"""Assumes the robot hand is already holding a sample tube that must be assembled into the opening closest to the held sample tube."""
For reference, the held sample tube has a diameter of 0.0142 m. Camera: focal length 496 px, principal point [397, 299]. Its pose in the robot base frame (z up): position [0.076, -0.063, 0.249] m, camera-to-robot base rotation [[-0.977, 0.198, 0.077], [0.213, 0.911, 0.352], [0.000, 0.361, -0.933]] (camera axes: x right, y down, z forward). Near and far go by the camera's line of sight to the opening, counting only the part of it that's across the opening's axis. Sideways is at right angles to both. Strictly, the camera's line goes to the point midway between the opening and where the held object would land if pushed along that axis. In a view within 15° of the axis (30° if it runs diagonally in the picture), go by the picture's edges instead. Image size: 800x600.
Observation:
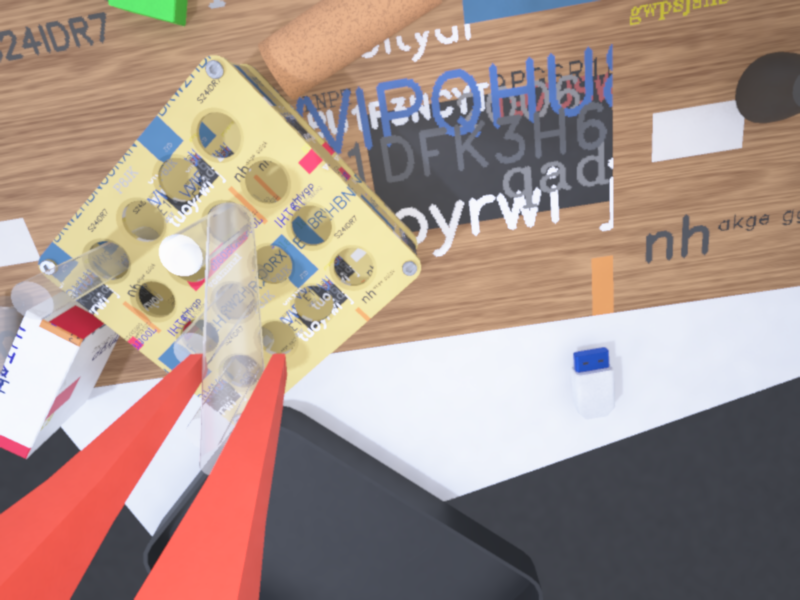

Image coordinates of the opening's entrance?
[265, 182]
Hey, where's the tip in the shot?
[231, 219]
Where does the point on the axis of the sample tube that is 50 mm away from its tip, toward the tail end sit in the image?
[233, 335]
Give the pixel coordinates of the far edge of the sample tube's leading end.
[215, 228]
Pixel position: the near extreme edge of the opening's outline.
[283, 171]
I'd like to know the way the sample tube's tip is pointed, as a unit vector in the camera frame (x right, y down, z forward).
[-0.24, -0.70, 0.67]
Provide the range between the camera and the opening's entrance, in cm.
21.5 cm
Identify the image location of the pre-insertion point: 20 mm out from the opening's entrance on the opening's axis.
[252, 190]
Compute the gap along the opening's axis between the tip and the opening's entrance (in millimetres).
47.3 mm
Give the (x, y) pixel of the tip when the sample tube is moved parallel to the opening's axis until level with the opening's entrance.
[266, 195]
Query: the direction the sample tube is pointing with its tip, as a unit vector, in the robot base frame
[0.14, -0.45, -0.88]
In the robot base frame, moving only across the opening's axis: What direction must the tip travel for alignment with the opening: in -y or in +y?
-y
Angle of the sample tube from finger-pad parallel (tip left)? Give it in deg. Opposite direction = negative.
14
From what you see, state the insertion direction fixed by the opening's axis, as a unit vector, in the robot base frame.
[0.00, 0.00, -1.00]
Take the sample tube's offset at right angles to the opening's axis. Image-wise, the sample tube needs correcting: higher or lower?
Higher
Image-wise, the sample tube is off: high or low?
Low
